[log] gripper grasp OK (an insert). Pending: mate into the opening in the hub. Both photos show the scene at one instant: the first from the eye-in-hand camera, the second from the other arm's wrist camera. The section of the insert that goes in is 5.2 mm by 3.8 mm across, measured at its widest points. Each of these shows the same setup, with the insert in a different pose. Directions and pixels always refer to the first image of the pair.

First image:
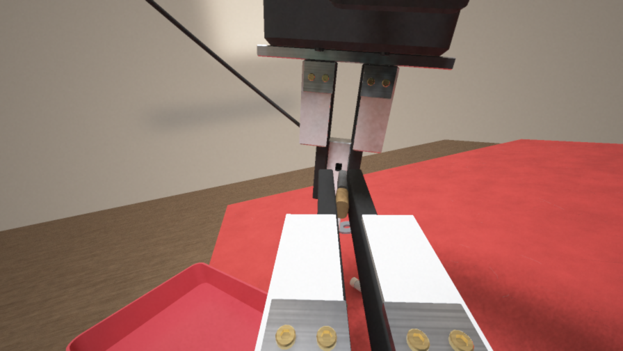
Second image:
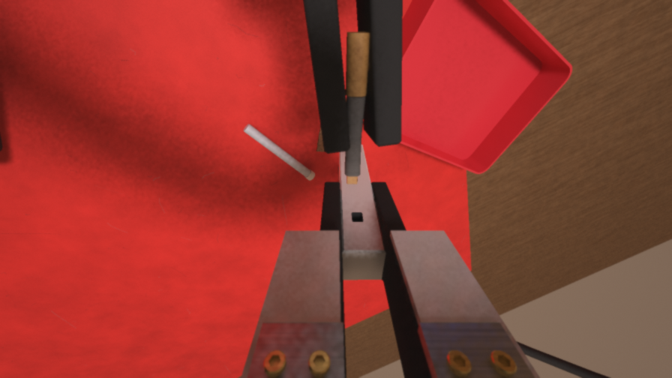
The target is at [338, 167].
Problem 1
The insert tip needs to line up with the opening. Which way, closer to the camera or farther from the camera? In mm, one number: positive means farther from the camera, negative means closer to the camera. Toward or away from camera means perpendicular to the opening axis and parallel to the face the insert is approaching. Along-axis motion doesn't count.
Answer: 0.0
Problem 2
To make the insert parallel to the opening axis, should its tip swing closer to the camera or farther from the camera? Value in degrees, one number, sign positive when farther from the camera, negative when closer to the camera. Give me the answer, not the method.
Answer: 0
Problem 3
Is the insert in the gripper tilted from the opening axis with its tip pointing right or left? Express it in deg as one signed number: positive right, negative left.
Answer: 0
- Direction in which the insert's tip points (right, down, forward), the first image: [0.14, -0.30, 0.94]

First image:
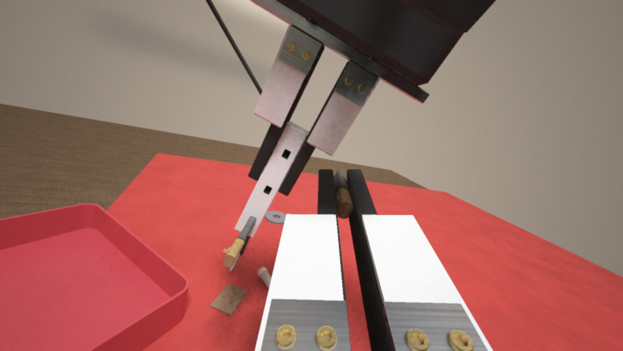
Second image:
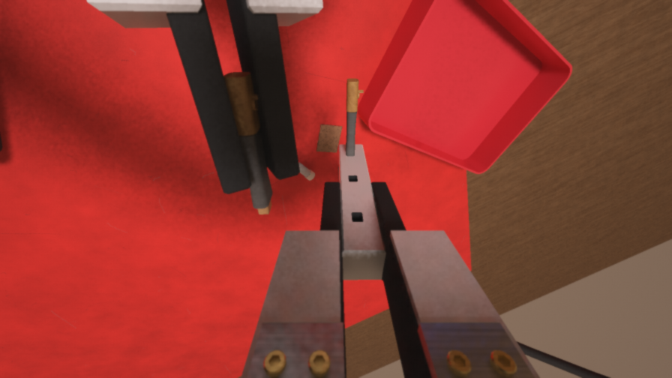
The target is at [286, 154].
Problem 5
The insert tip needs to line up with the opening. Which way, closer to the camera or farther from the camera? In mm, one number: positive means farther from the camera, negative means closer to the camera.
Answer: -6.0
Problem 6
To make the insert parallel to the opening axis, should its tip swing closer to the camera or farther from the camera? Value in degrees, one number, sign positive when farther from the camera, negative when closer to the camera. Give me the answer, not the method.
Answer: 0
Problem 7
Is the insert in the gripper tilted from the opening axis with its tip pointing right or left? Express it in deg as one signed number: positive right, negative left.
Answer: 0
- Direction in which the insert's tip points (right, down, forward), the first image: [0.04, -0.30, 0.95]

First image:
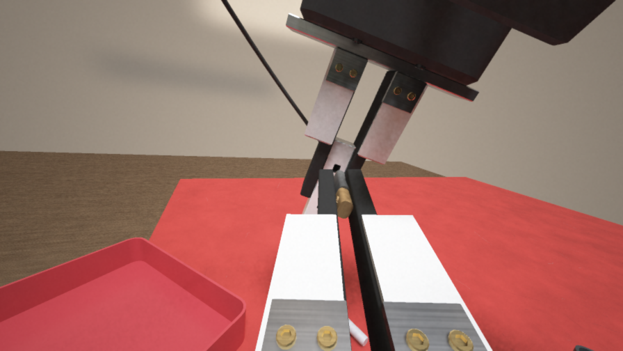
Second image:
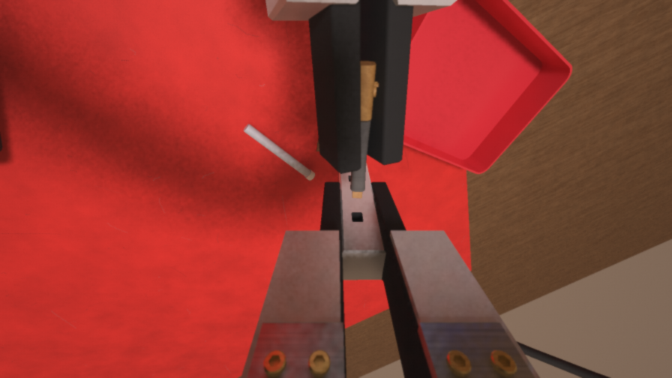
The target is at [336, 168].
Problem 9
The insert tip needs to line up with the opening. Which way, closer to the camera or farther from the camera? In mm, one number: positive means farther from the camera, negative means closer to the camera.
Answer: -1.4
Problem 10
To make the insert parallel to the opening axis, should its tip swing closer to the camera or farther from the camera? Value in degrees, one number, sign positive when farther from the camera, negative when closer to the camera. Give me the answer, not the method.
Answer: 0
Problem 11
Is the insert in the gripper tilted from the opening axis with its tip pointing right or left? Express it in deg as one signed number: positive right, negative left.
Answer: 0
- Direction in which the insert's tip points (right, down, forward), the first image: [0.04, -0.30, 0.95]

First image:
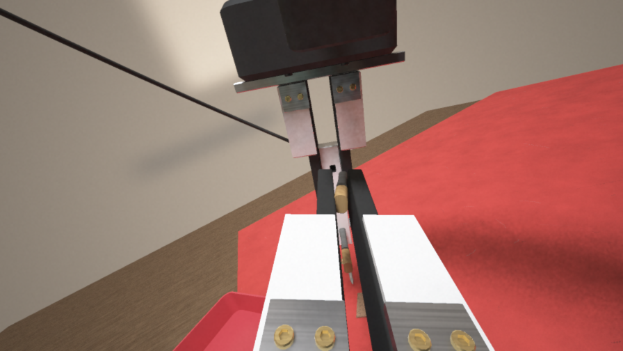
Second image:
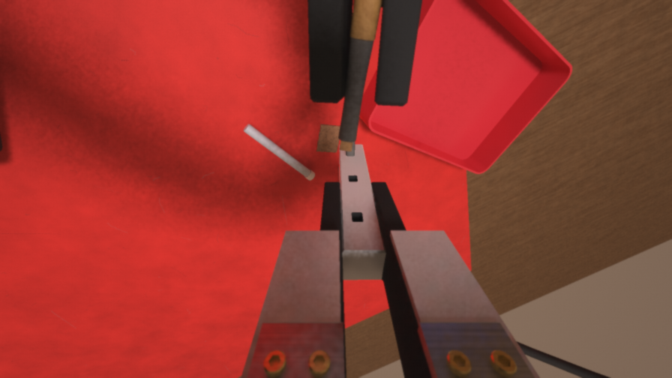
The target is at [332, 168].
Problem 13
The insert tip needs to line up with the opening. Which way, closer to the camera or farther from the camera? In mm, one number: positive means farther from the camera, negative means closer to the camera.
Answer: 3.0
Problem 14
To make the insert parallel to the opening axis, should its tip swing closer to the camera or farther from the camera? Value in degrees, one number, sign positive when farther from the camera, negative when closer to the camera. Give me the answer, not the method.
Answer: -7
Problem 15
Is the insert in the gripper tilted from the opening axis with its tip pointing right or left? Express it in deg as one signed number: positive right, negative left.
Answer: 6
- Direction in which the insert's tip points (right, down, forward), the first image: [0.16, -0.21, 0.96]

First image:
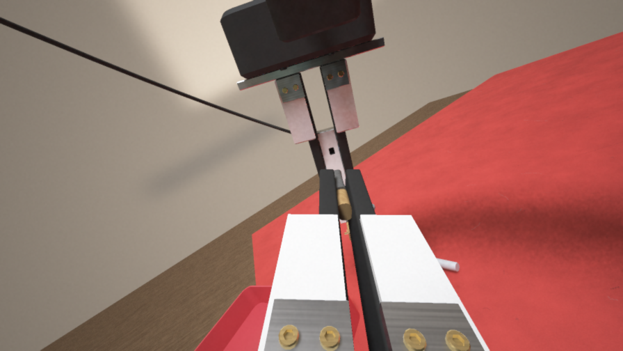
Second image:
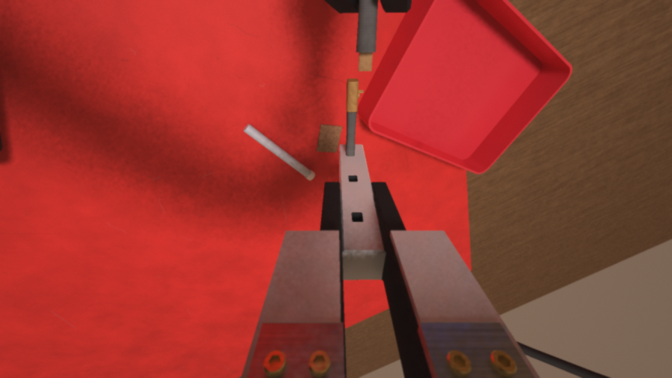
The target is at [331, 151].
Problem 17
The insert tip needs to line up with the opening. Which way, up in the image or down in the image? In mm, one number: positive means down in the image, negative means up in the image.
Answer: -3.5
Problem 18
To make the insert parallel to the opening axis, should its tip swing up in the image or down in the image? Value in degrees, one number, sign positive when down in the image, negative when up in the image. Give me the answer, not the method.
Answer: 2
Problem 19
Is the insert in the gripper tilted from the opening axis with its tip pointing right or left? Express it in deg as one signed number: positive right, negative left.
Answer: -1
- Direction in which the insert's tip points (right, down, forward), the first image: [0.03, -0.33, 0.94]
